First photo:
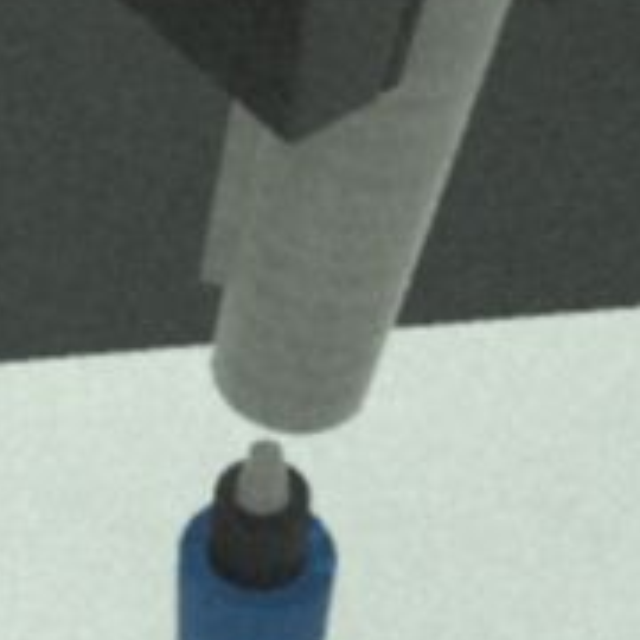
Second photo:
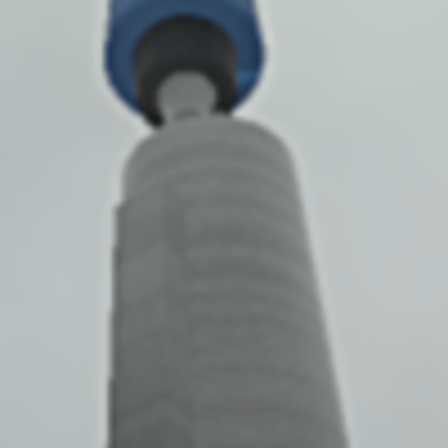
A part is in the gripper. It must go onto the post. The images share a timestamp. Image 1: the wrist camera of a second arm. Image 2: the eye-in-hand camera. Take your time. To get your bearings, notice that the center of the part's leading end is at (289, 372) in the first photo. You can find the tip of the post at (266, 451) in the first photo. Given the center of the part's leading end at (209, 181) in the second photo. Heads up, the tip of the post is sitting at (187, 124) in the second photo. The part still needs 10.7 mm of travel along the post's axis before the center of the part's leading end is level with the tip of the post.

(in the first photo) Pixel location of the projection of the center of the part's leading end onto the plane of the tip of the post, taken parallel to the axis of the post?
(282, 446)

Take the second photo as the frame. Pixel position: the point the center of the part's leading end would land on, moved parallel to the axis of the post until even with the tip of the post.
(205, 129)

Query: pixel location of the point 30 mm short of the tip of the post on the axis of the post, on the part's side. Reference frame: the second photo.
(196, 291)

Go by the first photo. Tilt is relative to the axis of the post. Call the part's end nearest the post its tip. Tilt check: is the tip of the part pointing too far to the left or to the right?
left

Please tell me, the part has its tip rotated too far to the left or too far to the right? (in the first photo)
Too far to the left.

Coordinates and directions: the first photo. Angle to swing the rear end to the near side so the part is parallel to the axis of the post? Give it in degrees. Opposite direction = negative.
-5

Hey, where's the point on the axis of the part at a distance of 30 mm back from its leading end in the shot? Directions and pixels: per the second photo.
(228, 421)

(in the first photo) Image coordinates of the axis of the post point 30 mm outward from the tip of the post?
(287, 218)

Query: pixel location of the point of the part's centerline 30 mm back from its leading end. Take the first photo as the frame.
(356, 134)

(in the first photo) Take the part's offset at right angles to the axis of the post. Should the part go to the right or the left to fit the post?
It should go to the left.

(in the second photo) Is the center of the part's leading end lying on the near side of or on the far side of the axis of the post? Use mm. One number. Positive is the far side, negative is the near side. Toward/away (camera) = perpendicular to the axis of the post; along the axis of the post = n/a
0.7
